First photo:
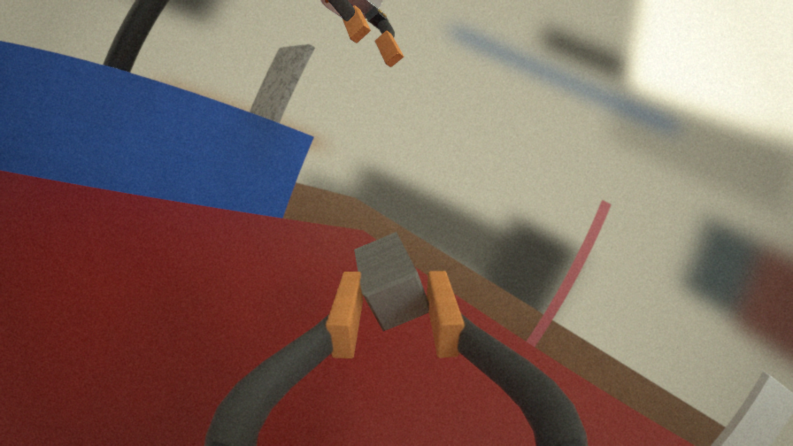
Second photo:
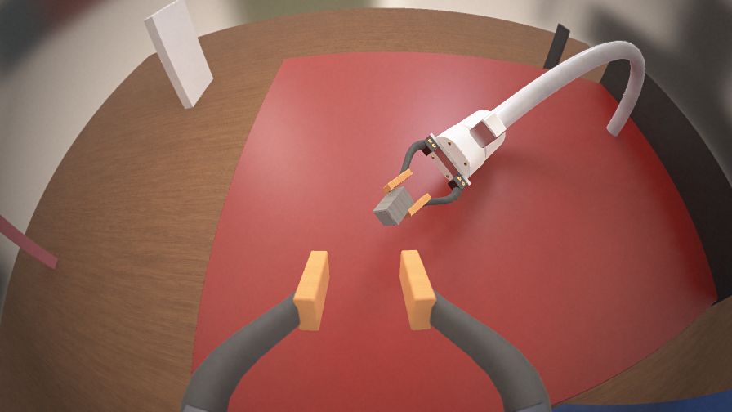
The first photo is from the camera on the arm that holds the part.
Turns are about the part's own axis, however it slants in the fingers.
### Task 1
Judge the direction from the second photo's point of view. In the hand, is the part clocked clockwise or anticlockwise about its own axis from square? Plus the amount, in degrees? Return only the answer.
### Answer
19° clockwise
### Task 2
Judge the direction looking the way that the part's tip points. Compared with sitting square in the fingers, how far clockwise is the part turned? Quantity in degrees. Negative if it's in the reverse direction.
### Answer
-19
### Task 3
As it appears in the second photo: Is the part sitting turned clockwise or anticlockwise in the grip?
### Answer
Clockwise
